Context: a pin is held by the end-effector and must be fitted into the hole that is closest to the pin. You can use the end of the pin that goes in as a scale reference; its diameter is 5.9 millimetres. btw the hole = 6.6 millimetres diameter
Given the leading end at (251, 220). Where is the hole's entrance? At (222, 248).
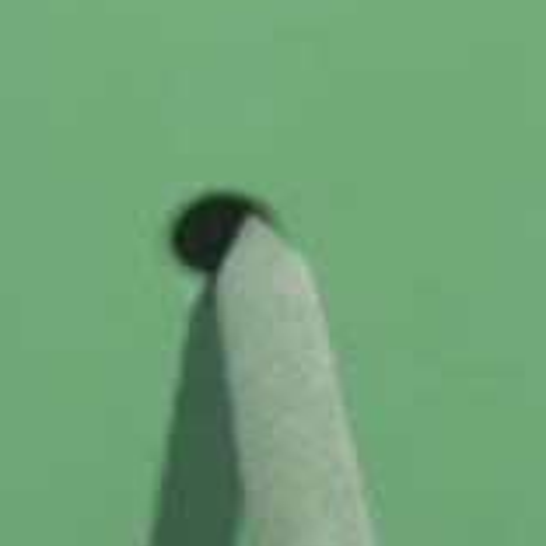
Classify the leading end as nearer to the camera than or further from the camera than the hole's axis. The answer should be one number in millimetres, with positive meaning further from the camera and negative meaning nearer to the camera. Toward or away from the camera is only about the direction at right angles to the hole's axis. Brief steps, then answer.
Leading end at (251, 220), hole at (222, 248)
Gap along the axis ≈ 0.2 mm
Pushed straight in, it lands at (251, 219)
Its miss has a component of 23.2 px nearer to the camera
Scale that way ≈ 13.98 px/mm
Offset = 23.2 / 13.98 = 1.7 mm
Answer: -1.7
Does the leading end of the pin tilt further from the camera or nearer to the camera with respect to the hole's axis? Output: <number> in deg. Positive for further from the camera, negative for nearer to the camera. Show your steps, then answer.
If it were straight, the pin would be seen about 27° from end-on
It's seen about 28° from end-on
Its rear end leans 28 - 27 = 1° further from the camera, so its leading end points nearer to the camera
Answer: -1
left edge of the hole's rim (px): (171, 257)
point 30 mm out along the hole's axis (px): (265, 520)
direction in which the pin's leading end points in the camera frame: [-0.15, -0.34, 0.93]
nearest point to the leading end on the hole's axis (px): (222, 249)
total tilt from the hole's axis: 1 degree
